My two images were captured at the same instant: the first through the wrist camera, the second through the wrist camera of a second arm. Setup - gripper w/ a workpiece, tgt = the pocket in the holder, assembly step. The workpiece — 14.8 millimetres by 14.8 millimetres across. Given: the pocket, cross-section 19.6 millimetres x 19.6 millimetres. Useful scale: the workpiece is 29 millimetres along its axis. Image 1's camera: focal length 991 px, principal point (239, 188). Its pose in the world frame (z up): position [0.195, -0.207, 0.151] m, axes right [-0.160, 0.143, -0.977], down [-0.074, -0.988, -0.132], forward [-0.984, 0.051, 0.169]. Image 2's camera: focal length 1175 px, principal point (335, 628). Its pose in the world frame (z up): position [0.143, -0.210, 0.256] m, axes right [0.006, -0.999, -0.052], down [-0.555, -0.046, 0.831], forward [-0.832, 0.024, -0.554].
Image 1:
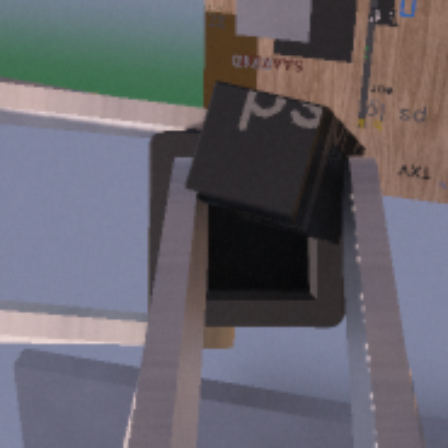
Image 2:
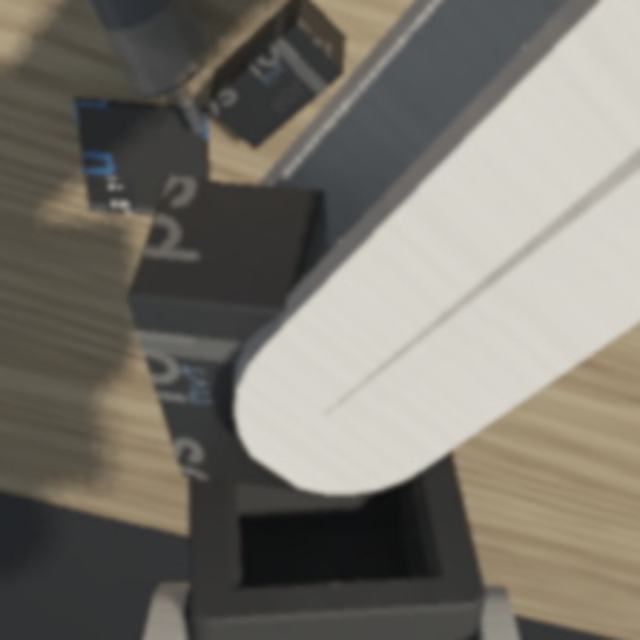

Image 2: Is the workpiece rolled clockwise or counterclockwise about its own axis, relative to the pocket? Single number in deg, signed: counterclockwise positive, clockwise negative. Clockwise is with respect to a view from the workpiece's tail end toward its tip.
-16

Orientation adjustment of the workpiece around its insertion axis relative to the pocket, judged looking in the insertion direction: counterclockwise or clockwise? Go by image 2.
counterclockwise

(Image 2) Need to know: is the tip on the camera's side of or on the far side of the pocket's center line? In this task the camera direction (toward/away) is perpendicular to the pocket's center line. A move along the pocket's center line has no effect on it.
far side

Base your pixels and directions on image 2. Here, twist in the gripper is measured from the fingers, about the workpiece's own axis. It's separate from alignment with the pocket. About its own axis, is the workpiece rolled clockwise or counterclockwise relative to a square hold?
clockwise

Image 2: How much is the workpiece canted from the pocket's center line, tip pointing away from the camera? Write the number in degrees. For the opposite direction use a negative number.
15
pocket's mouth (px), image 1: (245, 228)
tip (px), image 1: (305, 184)
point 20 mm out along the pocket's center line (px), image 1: (240, 225)
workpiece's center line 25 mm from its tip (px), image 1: (260, 155)
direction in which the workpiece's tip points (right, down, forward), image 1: [0.29, 0.14, 0.95]
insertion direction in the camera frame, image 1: [0.04, 0.06, 1.00]
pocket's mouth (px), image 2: (328, 510)
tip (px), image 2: (262, 430)
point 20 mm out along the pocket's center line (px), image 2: (329, 357)
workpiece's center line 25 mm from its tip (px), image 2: (232, 269)
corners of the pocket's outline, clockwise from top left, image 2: (234, 455), (406, 446), (430, 570), (240, 581)
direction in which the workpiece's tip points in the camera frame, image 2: [0.05, 0.44, 0.90]
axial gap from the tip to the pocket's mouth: 0.0041 m
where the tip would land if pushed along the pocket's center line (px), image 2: (264, 458)
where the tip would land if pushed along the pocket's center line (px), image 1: (304, 186)
